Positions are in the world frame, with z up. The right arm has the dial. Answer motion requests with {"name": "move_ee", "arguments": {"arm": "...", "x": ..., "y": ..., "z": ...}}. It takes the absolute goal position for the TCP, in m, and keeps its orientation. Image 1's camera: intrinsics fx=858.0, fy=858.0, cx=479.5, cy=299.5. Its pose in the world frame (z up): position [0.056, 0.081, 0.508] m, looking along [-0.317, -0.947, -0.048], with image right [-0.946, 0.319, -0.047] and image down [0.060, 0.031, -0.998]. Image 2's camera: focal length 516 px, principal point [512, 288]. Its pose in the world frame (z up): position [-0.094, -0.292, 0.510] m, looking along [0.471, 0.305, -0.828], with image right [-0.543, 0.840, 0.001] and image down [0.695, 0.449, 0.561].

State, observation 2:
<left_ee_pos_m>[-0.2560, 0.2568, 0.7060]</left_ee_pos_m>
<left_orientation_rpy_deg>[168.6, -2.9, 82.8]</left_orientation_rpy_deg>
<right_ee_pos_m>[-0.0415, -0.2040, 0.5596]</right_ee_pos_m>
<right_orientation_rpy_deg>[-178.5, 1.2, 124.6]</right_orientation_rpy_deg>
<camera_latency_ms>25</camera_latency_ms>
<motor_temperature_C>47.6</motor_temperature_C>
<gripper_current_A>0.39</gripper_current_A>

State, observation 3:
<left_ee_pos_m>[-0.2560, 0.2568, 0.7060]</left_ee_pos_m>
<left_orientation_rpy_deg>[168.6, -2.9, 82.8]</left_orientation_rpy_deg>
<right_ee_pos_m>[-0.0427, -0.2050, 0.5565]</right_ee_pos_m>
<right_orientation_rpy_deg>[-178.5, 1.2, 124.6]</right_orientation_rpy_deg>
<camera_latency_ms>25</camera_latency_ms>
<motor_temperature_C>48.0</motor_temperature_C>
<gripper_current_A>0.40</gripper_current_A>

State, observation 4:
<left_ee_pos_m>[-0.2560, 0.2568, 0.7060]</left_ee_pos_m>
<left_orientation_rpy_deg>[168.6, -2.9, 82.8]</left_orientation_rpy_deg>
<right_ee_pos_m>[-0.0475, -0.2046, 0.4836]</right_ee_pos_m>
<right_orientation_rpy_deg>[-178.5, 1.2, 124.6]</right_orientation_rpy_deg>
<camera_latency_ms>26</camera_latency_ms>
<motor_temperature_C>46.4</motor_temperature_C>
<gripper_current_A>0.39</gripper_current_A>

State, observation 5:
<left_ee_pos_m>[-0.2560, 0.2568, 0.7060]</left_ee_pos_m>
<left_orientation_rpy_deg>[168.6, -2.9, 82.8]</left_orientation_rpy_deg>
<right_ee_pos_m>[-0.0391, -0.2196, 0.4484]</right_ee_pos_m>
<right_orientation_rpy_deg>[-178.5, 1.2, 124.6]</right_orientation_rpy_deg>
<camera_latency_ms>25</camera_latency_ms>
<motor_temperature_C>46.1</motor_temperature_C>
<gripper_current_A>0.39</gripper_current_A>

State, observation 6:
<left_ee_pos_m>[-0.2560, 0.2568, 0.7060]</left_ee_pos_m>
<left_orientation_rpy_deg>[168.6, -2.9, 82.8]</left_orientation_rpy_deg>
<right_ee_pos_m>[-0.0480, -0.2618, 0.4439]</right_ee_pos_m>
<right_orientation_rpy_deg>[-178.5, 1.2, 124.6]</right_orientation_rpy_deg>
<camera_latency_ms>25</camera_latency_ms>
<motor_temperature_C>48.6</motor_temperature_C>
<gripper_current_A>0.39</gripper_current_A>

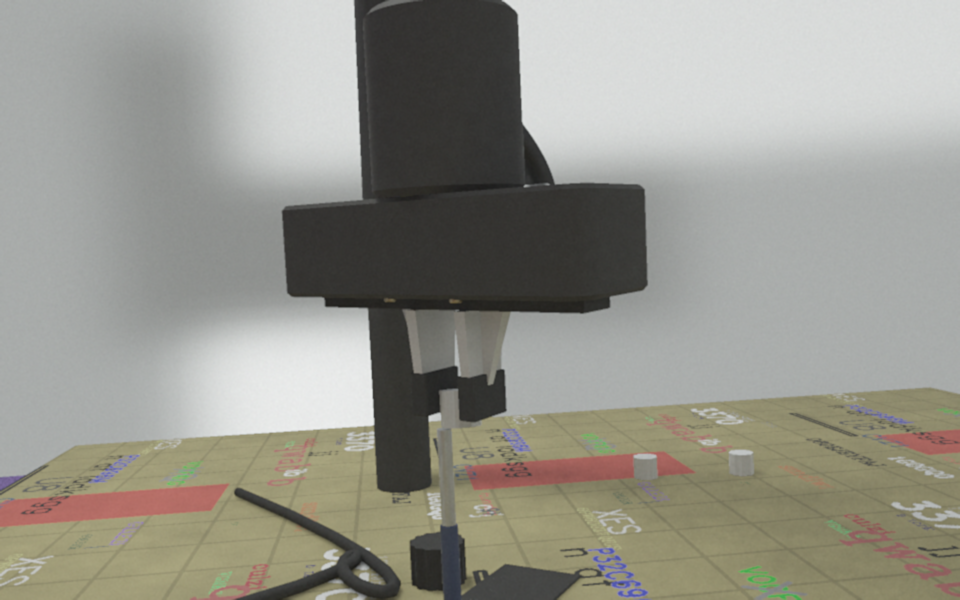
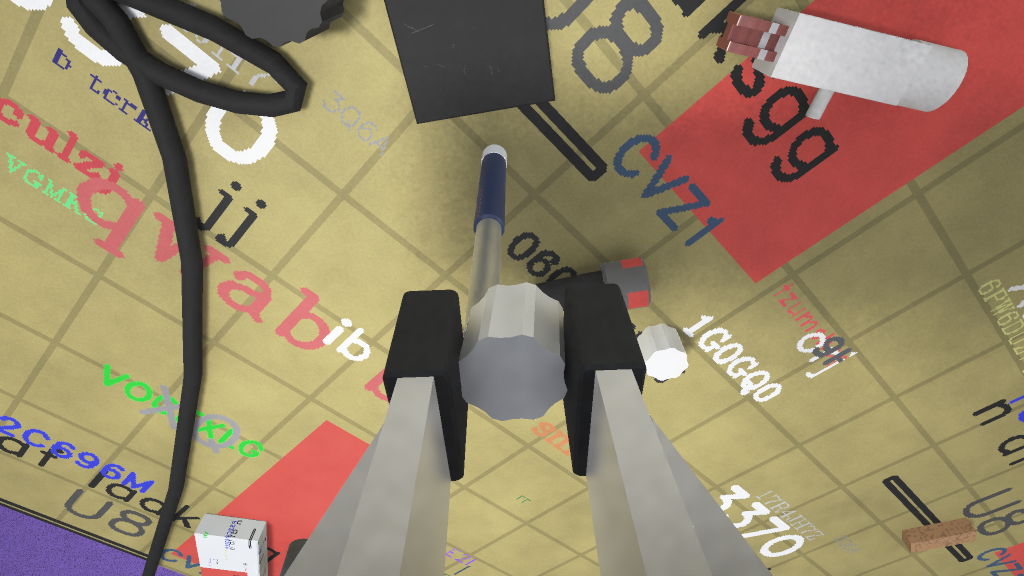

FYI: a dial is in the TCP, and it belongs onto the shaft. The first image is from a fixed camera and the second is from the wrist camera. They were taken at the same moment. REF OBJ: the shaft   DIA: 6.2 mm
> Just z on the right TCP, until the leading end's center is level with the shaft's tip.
{"name": "move_ee", "arguments": {"arm": "right", "x": -0.0480, "y": -0.2618, "z": 0.4430}}
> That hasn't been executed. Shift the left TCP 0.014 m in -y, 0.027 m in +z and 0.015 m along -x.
{"name": "move_ee", "arguments": {"arm": "left", "x": -0.2710, "y": 0.2428, "z": 0.7330}}
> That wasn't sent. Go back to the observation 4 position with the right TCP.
{"name": "move_ee", "arguments": {"arm": "right", "x": -0.0475, "y": -0.2046, "z": 0.4836}}
